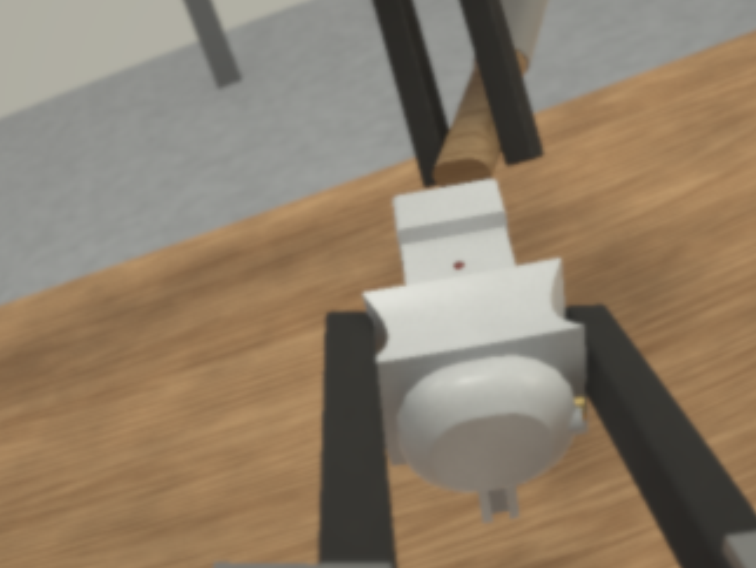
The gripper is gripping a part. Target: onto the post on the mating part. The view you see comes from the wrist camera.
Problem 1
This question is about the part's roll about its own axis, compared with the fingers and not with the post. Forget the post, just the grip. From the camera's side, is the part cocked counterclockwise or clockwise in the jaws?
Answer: counterclockwise
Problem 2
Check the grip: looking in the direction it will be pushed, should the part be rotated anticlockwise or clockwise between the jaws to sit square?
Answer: It should be rotated clockwise between the jaws.
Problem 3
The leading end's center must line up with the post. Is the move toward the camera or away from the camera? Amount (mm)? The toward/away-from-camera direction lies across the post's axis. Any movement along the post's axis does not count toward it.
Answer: away, 17 mm
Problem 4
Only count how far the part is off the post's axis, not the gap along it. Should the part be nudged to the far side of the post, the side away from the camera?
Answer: Yes
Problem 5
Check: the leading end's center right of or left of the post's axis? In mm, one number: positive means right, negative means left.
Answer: 0
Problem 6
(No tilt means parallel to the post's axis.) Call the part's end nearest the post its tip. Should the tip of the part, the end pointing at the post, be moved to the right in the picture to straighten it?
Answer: Yes
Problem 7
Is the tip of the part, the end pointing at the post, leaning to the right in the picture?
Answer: No
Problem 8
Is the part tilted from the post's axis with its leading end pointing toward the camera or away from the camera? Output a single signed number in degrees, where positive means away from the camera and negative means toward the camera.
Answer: 14
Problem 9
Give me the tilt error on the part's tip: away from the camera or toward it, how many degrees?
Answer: Away from the camera, 14°
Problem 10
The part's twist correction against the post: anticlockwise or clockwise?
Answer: The twist correction is anticlockwise.
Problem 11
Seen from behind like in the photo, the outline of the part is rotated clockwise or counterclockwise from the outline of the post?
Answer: clockwise
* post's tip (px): [462, 175]
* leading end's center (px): [449, 218]
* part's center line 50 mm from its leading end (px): [478, 373]
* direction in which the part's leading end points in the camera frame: [0.00, -0.49, 0.87]
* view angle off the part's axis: 35 deg
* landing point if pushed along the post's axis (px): [480, 129]
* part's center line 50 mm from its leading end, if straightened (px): [384, 396]
